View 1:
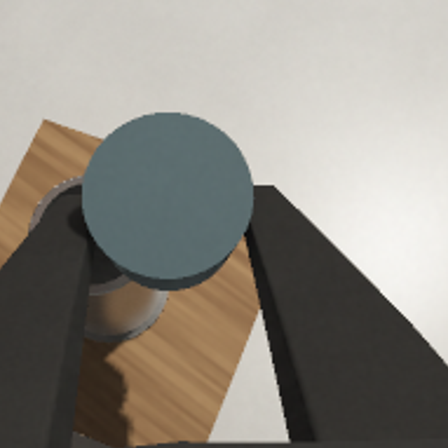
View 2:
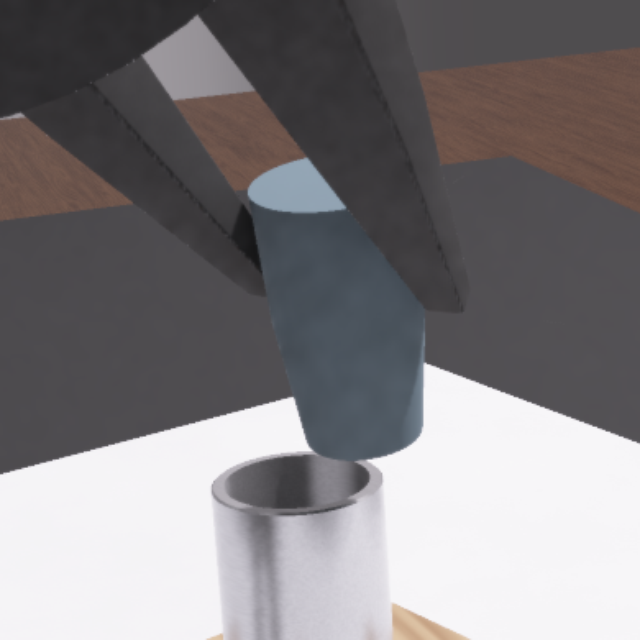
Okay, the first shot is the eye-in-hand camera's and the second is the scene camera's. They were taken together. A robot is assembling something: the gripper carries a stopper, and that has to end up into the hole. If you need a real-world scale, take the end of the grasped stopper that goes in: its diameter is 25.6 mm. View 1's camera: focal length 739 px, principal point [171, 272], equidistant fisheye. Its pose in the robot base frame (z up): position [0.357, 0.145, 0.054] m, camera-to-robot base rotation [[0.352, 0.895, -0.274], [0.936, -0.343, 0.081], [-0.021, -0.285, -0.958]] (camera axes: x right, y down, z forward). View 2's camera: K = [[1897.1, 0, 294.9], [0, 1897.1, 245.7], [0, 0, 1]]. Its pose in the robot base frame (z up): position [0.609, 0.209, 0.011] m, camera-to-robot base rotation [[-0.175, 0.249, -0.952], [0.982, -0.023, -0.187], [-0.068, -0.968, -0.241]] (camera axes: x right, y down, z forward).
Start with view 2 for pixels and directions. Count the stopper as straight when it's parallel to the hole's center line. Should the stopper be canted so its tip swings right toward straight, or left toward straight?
Left

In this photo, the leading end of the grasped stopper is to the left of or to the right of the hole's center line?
right

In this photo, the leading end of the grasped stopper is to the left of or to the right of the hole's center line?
right

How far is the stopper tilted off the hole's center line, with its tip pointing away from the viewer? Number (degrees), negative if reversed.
8

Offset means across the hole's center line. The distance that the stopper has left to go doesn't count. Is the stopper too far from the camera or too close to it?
Too close to the camera, by 17 mm.

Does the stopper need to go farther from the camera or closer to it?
Farther from the camera, by 17 mm.
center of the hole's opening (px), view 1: [91, 232]
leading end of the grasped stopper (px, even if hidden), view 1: [170, 244]
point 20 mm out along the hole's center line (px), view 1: [79, 201]
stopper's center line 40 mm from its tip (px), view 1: [167, 201]
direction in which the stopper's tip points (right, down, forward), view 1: [0.01, 0.14, 0.99]
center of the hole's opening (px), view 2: [296, 480]
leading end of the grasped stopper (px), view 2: [364, 432]
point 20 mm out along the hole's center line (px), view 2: [289, 375]
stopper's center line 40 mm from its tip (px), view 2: [335, 213]
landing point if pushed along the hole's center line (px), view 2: [369, 511]
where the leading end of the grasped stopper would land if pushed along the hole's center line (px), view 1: [171, 264]

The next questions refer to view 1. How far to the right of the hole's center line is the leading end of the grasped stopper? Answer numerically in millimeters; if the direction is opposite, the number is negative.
17
